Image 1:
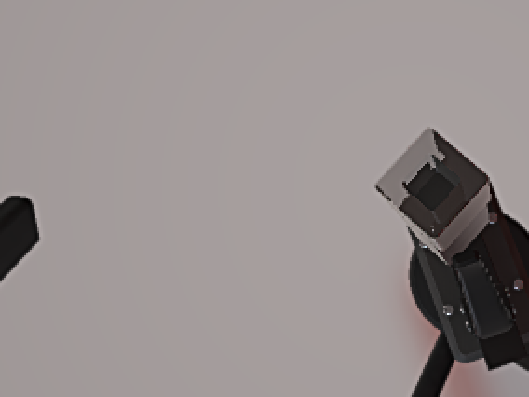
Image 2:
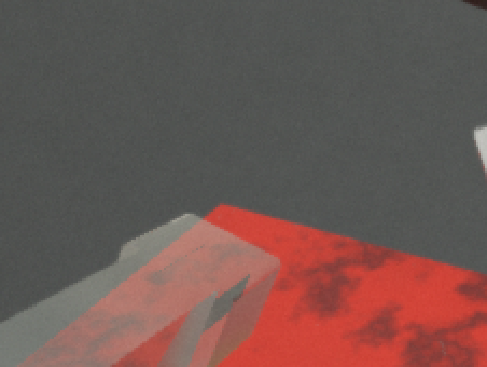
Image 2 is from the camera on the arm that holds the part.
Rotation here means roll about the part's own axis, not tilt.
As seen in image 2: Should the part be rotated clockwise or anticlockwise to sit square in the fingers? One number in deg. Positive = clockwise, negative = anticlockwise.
-27.8
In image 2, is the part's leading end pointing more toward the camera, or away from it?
Away
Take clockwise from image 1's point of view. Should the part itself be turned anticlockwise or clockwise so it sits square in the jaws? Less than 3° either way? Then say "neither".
Clockwise
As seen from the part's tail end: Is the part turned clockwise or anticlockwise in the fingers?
Clockwise
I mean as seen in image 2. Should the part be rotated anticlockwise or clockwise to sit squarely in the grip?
Anticlockwise
